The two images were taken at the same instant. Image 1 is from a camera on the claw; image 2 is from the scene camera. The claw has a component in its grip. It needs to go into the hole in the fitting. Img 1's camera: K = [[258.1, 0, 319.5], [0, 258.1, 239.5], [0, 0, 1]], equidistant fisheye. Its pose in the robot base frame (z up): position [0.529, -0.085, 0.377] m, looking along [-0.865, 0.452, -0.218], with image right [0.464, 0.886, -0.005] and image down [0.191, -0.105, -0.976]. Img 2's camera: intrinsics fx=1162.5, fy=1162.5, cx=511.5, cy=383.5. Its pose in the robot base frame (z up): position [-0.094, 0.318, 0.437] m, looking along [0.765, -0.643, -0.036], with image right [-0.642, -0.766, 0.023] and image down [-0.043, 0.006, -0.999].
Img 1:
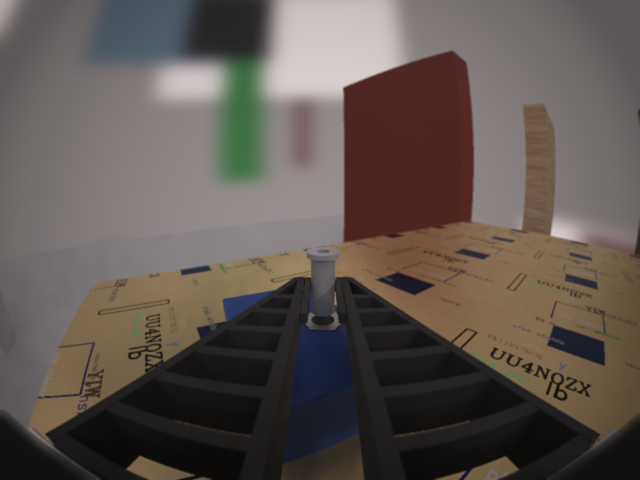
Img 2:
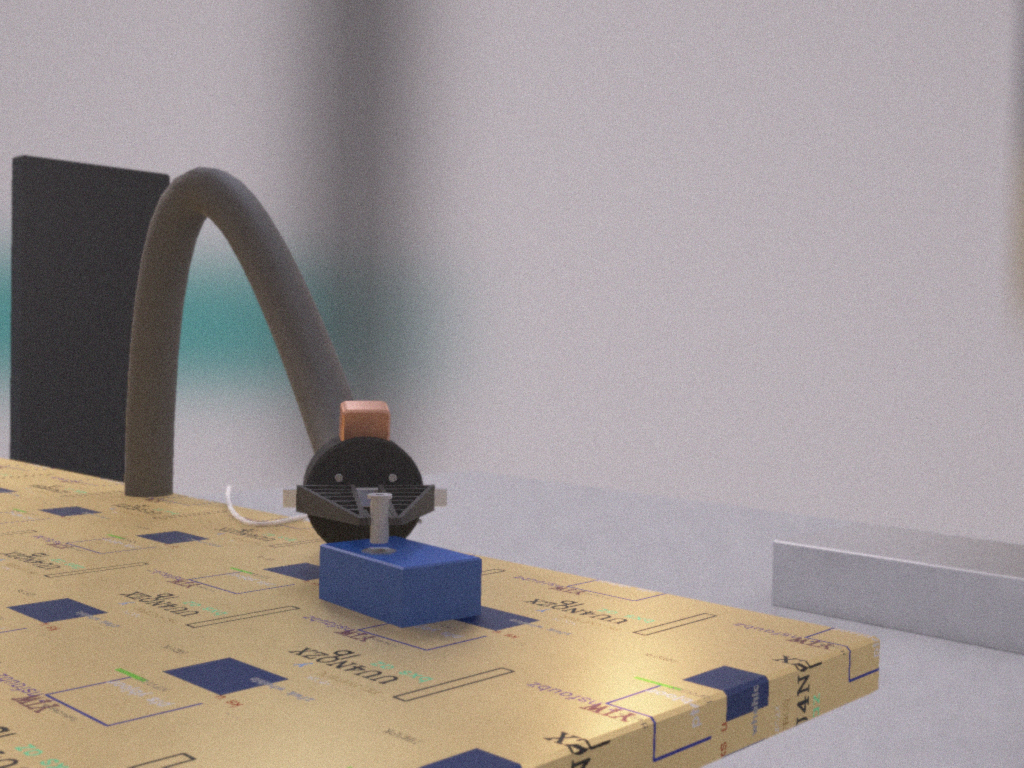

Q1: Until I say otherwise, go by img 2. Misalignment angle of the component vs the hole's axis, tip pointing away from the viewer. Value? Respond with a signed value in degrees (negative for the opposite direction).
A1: 0.1
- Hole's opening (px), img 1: (322, 319)
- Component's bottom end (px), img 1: (322, 310)
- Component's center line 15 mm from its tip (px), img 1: (323, 278)
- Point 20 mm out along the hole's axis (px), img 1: (322, 277)
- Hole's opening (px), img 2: (379, 550)
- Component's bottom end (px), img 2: (379, 542)
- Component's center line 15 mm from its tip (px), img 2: (379, 515)
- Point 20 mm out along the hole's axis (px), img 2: (379, 514)
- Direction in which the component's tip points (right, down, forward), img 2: [-0.02, 1.00, 0.04]
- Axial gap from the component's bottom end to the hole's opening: 4.4 mm
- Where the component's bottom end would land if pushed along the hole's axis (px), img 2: (379, 550)
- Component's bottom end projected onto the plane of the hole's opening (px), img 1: (322, 319)

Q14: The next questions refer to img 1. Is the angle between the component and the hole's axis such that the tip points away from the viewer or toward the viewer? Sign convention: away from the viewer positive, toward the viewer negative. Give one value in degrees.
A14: -0.1
